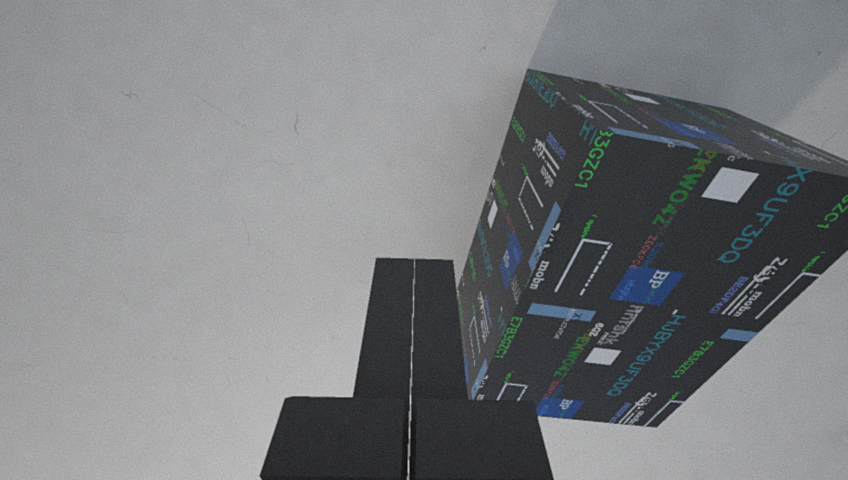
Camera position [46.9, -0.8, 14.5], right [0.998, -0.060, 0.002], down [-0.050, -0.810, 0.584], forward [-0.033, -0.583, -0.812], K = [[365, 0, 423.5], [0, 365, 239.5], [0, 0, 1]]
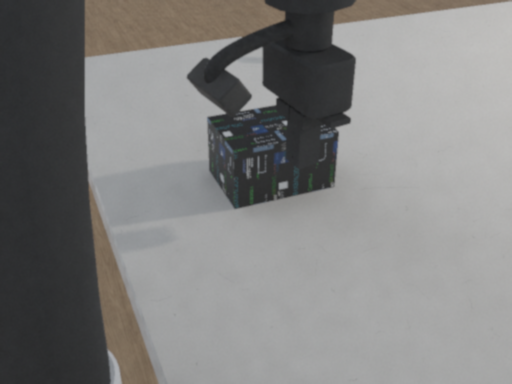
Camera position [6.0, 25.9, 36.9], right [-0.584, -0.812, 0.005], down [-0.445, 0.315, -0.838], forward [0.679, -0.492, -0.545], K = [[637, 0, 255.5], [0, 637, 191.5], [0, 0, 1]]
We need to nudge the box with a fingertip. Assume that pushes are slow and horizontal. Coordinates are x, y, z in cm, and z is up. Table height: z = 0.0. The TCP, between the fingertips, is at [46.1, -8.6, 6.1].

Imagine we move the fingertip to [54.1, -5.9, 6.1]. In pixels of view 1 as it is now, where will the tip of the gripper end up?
[710, 196]

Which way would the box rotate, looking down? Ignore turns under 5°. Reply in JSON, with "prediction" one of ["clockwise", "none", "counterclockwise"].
{"prediction": "clockwise"}

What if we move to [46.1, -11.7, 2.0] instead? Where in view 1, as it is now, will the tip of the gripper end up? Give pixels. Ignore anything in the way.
[420, 274]

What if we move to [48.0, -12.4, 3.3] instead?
[466, 305]

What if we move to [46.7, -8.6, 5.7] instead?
[431, 275]

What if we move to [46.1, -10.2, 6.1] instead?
[417, 321]
